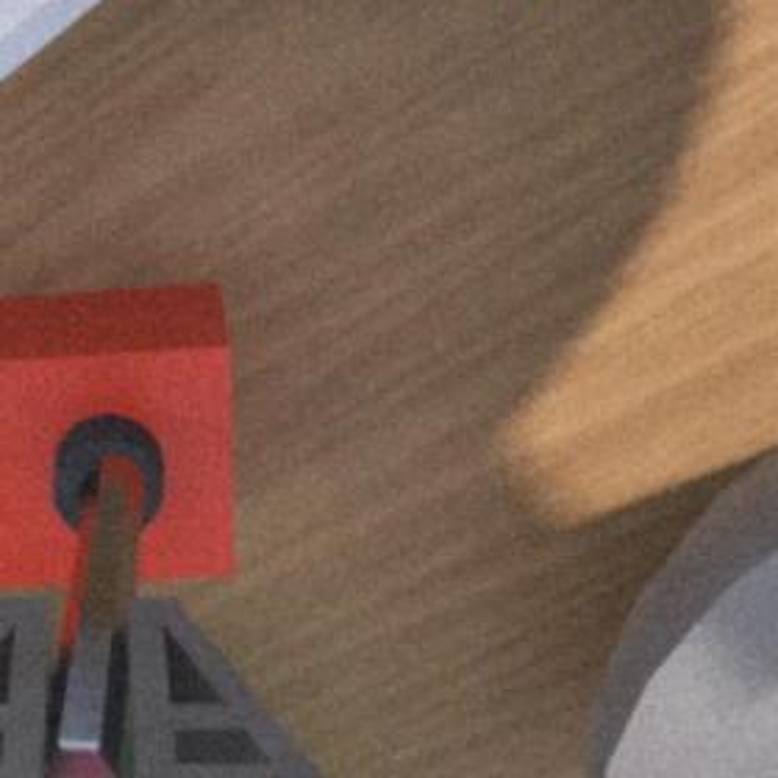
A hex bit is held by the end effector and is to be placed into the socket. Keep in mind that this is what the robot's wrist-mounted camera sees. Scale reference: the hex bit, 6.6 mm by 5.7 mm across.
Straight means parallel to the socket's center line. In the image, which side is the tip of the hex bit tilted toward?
Right

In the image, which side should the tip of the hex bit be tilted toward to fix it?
Left

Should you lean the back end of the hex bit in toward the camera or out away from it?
away

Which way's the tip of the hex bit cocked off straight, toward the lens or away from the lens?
Away

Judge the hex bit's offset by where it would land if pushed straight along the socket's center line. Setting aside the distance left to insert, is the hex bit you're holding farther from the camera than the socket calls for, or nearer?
Nearer

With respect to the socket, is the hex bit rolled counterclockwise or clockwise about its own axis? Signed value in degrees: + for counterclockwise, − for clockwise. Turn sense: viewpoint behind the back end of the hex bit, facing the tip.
-5
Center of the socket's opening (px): [107, 493]
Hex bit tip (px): [117, 478]
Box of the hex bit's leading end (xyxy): [91, 455, 144, 500]
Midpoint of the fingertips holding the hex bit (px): [88, 626]
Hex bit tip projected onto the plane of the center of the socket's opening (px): [118, 463]
